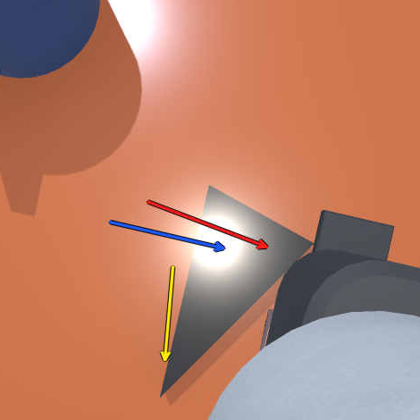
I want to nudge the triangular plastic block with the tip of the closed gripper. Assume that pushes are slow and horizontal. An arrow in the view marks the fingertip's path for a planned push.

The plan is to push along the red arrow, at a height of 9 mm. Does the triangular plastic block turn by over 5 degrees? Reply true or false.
true
